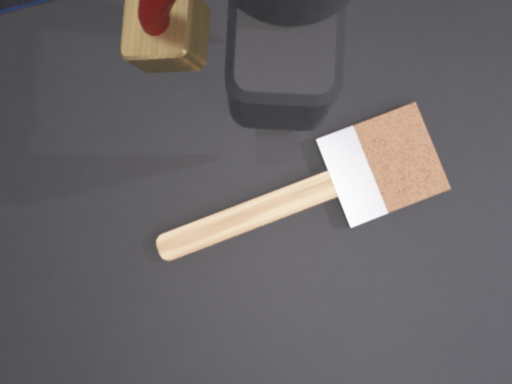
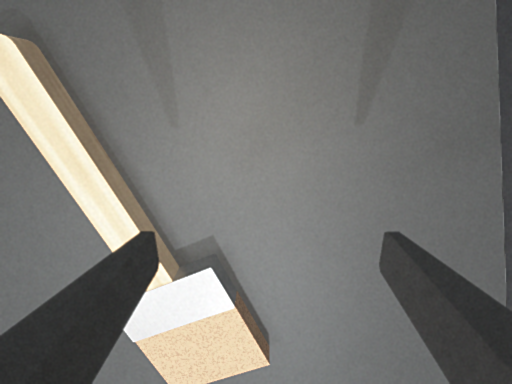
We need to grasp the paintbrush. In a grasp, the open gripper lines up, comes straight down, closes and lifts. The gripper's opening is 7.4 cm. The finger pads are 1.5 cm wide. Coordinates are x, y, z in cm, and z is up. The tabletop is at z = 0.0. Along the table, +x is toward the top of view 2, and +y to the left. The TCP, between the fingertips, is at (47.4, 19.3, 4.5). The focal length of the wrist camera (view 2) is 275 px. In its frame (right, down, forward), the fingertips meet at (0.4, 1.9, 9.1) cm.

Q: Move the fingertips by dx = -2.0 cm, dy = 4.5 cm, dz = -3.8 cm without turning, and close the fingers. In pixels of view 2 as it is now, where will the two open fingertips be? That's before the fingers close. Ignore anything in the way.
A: (100, 239) and (249, 240)

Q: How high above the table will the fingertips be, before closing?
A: 0.7 cm

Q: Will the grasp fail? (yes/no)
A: no
